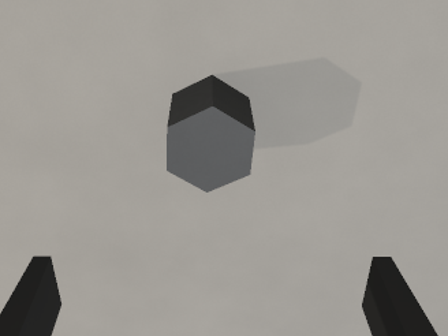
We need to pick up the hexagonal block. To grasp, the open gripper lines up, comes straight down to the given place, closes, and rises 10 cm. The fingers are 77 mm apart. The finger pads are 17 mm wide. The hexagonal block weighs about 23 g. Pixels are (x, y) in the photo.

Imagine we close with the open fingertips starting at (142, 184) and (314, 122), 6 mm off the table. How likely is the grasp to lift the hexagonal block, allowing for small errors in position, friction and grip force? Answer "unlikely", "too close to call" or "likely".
too close to call
